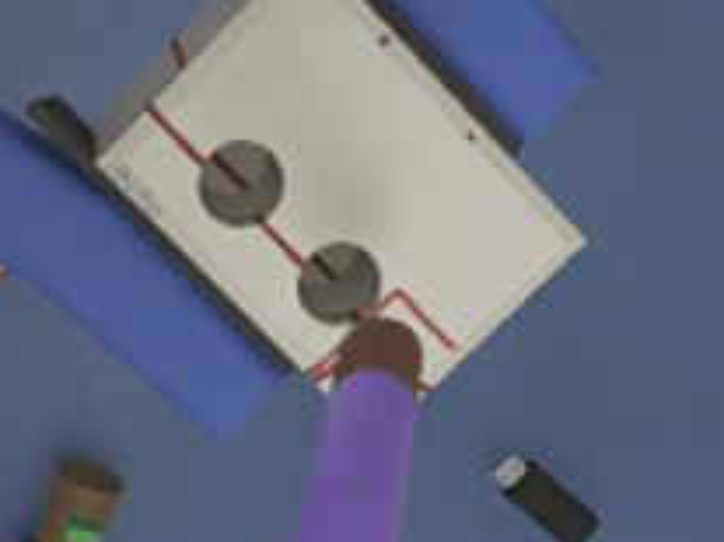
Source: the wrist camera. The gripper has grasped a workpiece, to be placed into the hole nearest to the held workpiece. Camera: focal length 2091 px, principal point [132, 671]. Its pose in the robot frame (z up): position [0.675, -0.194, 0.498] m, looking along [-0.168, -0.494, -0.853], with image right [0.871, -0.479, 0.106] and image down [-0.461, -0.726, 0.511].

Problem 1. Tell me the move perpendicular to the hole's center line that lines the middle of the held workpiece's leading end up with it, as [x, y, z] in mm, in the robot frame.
[-0.5, 2.4, -0.5]
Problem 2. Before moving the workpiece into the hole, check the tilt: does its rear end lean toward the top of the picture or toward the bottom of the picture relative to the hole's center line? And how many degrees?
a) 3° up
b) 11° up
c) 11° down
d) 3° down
c
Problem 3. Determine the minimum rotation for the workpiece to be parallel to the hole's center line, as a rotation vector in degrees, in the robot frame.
[-4, 14, -3]
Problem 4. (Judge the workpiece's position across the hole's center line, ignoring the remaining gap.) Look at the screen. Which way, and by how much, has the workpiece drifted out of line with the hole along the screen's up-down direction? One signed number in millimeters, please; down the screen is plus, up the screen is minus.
+1.9 mm
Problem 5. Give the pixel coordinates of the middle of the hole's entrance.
[339, 284]
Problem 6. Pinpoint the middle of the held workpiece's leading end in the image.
[382, 352]
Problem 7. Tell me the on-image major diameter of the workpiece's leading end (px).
62 px
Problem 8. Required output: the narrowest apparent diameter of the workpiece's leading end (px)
58 px
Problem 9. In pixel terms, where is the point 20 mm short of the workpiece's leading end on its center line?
[363, 449]
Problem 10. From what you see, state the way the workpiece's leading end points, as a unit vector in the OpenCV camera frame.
[0.17, -0.52, 0.84]
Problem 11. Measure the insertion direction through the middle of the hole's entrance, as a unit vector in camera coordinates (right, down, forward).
[-0.01, -0.36, 0.93]
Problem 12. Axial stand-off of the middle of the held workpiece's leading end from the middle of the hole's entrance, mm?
Can't tell exactly from nearly end-on: roughly 5 to 28 mm. A look from the side would settle it.
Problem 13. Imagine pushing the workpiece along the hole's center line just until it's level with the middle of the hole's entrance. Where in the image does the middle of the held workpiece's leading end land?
[354, 303]
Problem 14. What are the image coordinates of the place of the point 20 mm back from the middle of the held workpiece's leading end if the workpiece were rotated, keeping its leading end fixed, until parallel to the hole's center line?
[412, 406]
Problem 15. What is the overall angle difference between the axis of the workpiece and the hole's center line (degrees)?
15°
